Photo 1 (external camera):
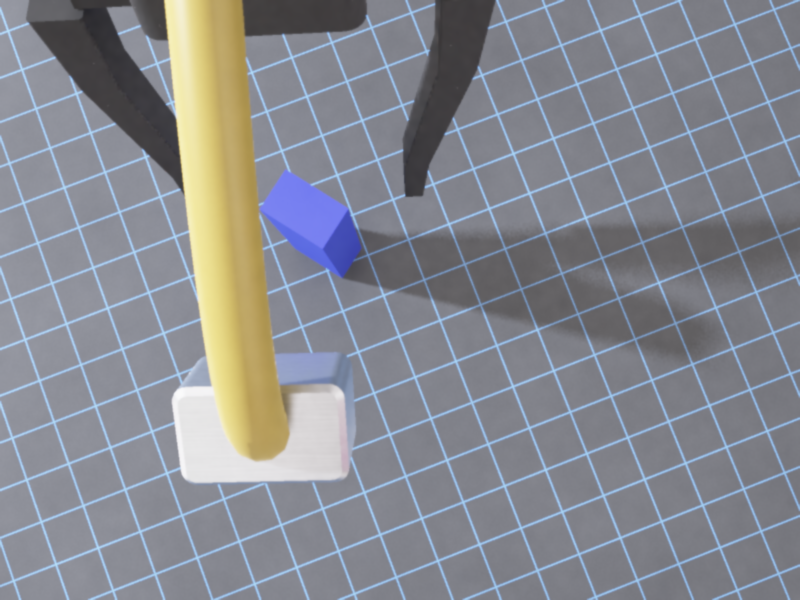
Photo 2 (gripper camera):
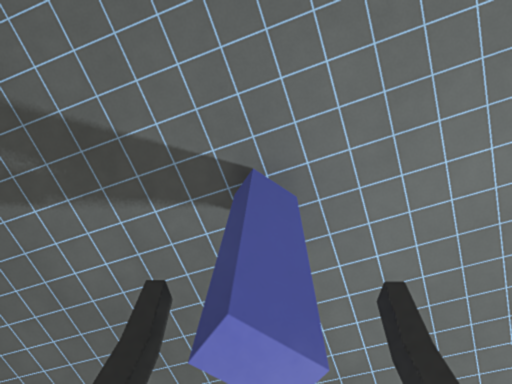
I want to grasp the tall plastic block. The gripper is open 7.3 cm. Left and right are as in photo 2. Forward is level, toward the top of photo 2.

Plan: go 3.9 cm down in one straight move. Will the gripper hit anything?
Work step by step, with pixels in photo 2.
Path of the gripper's tip: (273, 291) to (272, 236)
Height above the table: 4.6 cm to 0.8 cm
Nothing is in the way.
Answer: No
